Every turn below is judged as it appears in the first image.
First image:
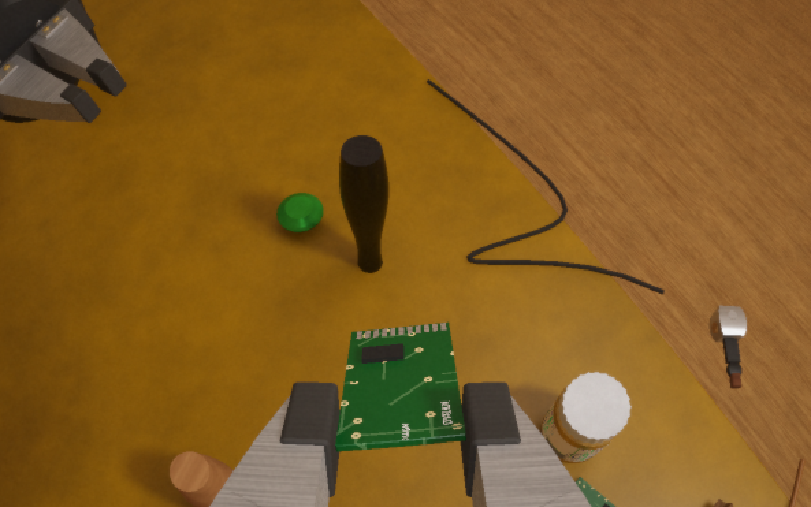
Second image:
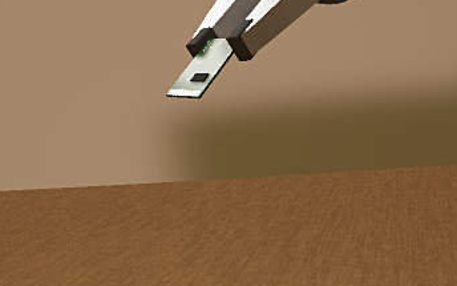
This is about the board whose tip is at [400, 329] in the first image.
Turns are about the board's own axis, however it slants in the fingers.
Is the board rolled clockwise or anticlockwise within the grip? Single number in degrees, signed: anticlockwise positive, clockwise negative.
+6.6
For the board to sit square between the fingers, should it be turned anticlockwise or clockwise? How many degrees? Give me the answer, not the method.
6.6° clockwise
